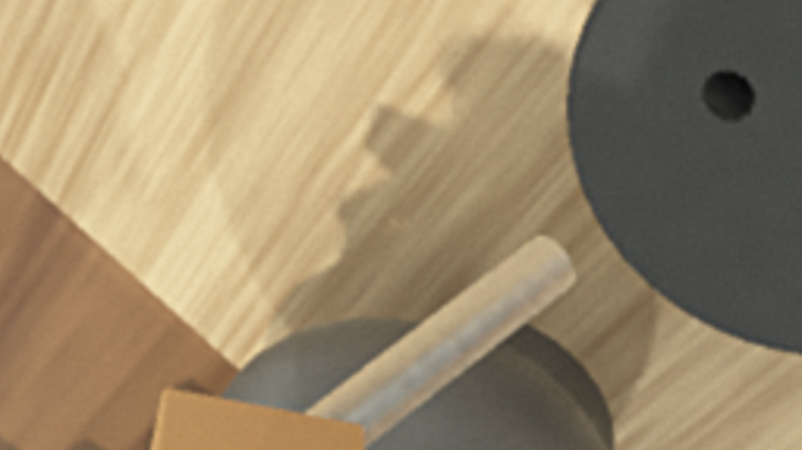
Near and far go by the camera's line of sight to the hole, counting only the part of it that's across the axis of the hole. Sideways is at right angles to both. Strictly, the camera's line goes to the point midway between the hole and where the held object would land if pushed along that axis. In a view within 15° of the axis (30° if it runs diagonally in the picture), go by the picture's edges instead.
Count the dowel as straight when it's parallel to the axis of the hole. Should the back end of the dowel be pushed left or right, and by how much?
Right, 12°
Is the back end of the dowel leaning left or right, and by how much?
Left, 12°
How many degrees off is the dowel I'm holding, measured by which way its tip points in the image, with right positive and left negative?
12°
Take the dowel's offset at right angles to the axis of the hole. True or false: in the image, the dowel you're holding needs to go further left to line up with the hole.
False
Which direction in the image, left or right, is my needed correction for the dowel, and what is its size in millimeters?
Right, 3.0 mm
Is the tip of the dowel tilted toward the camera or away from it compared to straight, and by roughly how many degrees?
Toward the camera, 18°
